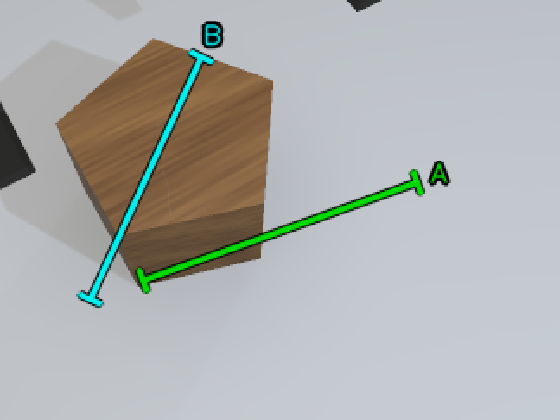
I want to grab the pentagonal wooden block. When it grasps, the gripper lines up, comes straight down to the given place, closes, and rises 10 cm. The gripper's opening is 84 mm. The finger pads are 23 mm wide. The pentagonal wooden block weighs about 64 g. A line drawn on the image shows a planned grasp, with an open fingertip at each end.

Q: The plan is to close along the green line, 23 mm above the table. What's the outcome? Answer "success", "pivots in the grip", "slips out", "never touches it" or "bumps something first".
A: bumps something first
